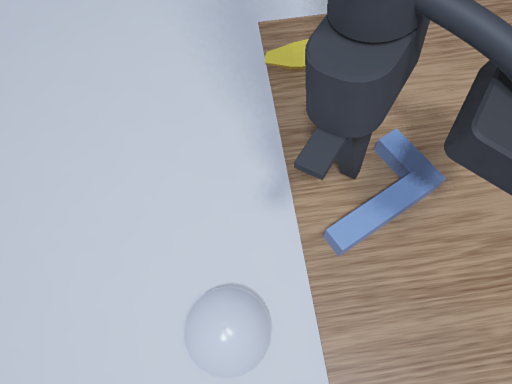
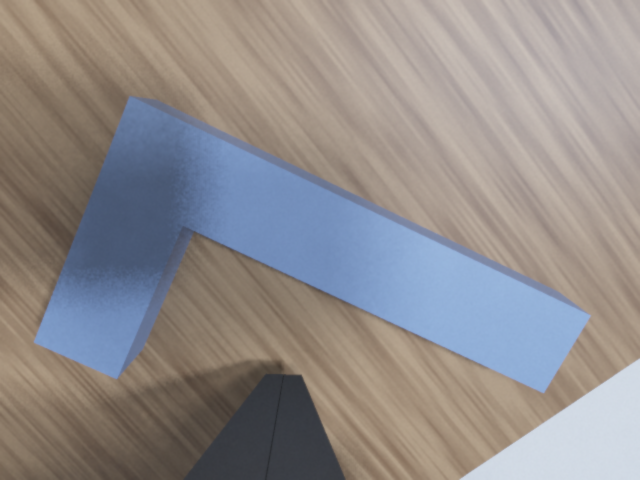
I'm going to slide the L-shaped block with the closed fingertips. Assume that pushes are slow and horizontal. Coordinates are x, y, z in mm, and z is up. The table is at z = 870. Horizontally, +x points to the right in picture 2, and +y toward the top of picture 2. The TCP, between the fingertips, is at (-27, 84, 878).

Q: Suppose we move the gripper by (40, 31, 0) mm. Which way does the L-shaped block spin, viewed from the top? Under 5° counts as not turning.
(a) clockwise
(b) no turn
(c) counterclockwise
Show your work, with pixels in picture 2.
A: The push goes from (284, 395) to (476, 259).
In picture 2, it goes mostly right.
The center of mass is at (284, 251).
The push's line passes below the center of mass.
Pushing right, below the center of mass, turns it counterclockwise.
Answer: c
